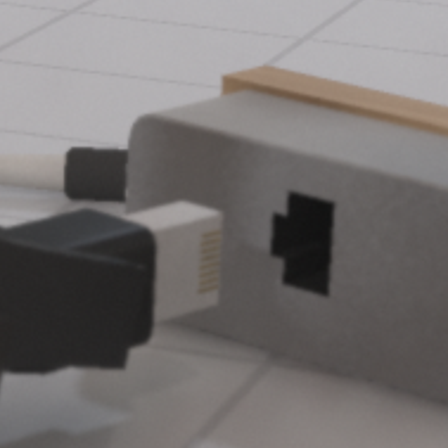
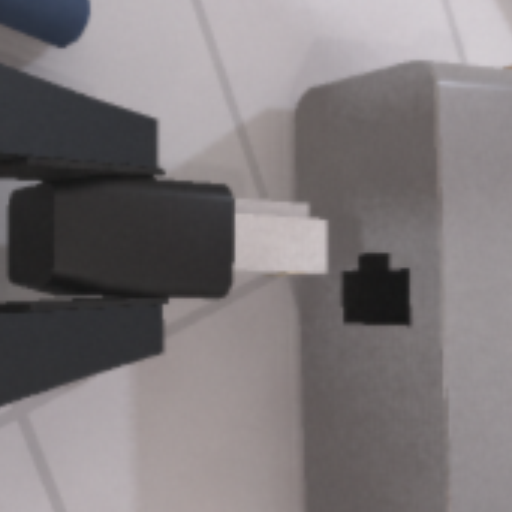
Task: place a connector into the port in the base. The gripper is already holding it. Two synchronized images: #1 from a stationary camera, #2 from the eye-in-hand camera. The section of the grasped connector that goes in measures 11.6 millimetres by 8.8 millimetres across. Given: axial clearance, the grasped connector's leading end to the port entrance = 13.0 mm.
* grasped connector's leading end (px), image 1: [201, 252]
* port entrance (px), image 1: [308, 243]
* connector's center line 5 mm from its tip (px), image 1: [173, 259]
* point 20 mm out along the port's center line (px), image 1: [207, 275]
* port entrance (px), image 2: [374, 297]
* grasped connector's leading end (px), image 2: [297, 248]
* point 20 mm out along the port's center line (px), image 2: [254, 302]
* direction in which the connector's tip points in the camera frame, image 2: [0.89, 0.03, 0.45]
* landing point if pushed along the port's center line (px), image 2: [373, 247]
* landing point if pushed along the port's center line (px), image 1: [266, 232]

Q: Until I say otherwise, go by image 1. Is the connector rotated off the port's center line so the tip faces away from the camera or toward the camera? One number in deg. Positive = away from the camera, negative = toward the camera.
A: -3

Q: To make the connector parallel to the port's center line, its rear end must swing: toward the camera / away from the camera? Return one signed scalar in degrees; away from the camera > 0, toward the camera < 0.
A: -3

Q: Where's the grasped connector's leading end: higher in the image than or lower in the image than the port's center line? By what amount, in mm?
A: higher, 2.9 mm

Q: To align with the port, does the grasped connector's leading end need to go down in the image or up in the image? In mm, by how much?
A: down, 2.9 mm

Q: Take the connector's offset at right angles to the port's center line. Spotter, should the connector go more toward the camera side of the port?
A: Yes

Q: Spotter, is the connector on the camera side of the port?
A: No

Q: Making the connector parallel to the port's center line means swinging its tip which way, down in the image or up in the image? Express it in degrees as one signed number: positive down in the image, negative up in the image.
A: -1
